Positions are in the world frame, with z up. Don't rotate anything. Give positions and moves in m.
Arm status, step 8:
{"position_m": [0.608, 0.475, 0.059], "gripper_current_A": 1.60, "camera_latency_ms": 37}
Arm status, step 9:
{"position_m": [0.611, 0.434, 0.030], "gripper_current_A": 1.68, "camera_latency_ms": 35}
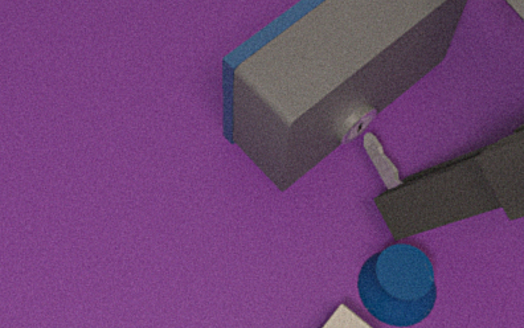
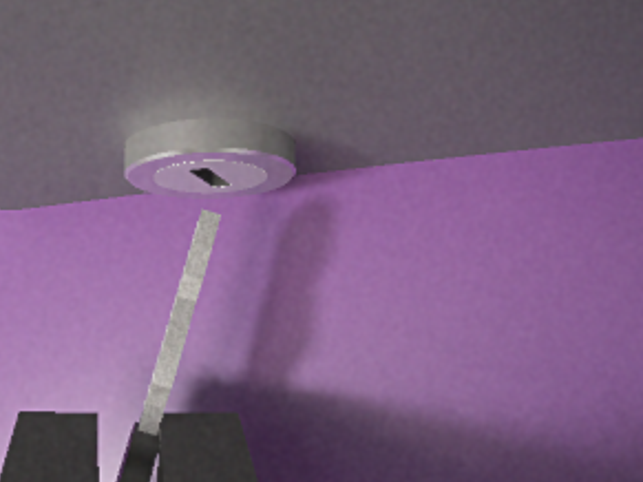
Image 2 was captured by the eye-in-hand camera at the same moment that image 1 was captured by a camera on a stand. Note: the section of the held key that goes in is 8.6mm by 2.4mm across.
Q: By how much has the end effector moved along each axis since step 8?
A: [0.003, -0.041, -0.029]
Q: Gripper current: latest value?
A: 1.68 A
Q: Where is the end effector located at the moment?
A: [0.611, 0.434, 0.030]
